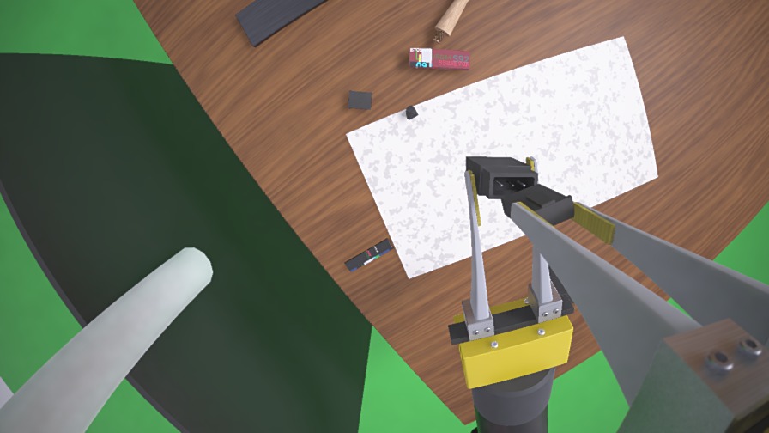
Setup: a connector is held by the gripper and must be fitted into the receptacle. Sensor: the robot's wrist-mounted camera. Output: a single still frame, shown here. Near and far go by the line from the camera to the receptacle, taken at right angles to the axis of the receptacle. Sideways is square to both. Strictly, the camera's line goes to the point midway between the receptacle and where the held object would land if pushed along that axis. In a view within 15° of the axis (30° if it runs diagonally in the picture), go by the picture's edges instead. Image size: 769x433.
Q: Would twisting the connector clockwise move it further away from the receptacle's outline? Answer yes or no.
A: No
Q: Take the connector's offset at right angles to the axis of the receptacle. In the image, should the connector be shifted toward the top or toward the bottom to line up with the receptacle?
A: Toward the top
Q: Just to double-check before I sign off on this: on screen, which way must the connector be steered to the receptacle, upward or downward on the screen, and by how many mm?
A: Upward, 3 mm
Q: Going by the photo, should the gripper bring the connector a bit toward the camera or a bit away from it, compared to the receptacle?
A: A bit toward the camera, 2 mm.
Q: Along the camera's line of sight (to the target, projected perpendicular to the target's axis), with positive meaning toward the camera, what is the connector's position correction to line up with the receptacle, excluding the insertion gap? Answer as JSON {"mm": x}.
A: {"mm": 2}
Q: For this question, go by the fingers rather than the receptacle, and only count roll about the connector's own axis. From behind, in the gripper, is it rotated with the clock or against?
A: against
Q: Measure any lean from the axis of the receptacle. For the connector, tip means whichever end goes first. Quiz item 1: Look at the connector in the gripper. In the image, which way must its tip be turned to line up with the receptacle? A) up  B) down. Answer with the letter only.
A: A
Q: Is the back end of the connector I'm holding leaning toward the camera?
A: No.
